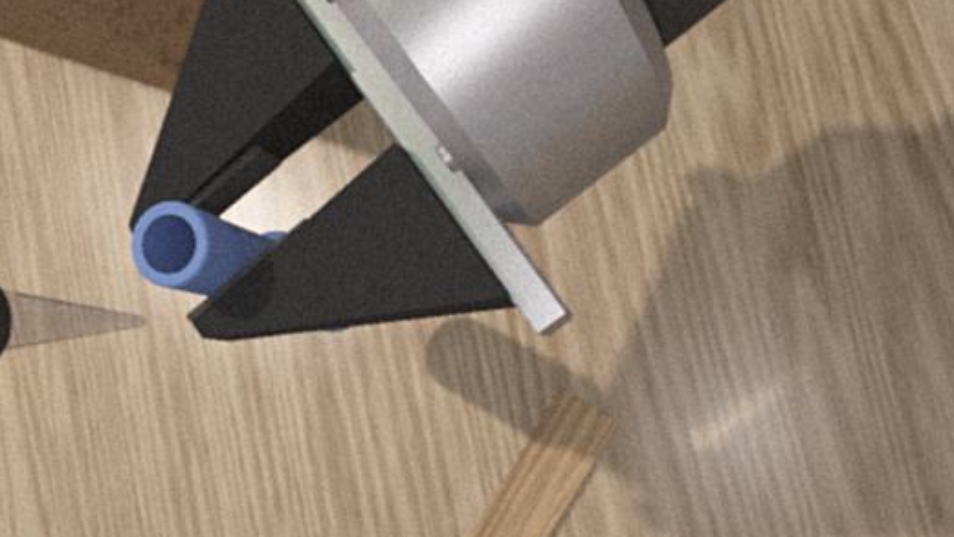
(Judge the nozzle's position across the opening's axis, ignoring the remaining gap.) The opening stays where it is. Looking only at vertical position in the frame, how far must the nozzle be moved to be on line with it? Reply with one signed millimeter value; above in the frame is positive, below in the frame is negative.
+12.9 mm
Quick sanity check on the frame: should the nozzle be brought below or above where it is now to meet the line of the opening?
Above
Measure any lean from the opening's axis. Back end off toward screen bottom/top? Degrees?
Toward screen bottom, 4°
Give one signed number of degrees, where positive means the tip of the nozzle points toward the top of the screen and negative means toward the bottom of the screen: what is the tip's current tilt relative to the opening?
4
